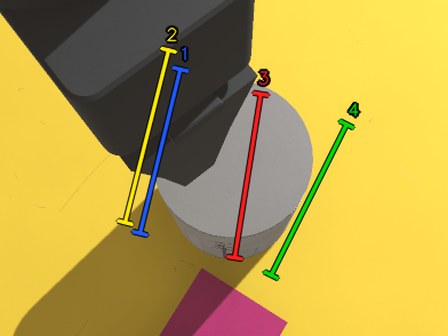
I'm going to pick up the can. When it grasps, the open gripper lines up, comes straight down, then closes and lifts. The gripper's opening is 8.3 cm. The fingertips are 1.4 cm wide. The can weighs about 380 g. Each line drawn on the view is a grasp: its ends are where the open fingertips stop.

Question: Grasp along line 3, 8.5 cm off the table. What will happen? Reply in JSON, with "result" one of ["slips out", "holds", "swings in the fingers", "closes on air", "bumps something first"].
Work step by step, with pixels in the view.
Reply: Open fingertips: [234, 257] and [260, 94]
Way in: clear.
The fingers overlap it by 2.5 cm from their tips.
Width at the pads: 7.3 cm
Once gripped, the pads press on it head-on.
Weight: about 380 g
Center of mass: [232, 180], 0.8 cm horizontally from the middle of where it's gripped
The pads can hold that.
Answer: {"result": "holds"}
